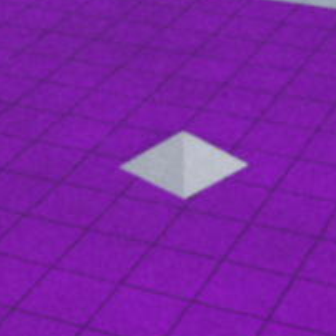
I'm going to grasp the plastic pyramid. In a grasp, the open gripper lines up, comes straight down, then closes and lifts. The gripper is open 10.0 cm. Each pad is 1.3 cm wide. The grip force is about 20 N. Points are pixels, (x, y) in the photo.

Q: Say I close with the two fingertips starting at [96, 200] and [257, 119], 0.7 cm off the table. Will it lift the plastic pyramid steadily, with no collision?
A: No
